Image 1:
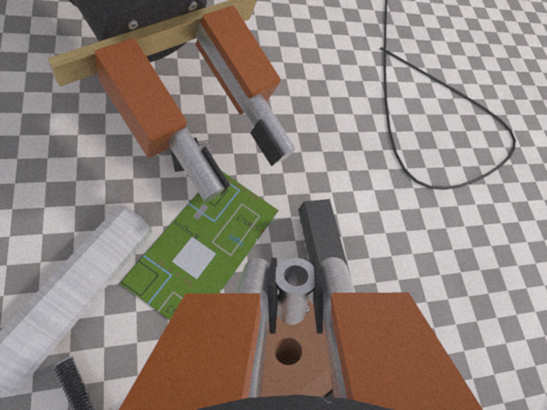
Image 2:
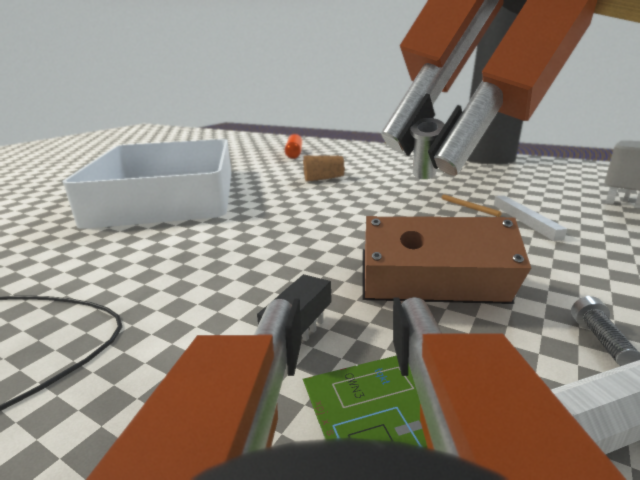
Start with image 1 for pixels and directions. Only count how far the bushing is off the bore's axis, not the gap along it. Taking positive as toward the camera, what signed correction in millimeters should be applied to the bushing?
-4 mm

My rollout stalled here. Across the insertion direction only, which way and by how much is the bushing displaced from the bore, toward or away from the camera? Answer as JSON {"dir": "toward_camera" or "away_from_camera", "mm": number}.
{"dir": "toward_camera", "mm": 4}

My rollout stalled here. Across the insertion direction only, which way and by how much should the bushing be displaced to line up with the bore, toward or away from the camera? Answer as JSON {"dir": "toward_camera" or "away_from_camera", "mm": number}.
{"dir": "away_from_camera", "mm": 4}

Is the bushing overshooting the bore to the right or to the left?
right

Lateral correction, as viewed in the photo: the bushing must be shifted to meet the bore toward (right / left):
Left

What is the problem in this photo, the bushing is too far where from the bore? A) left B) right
B

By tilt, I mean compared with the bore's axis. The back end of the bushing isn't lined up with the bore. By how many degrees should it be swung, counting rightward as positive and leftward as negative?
-5°

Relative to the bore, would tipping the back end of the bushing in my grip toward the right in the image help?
No
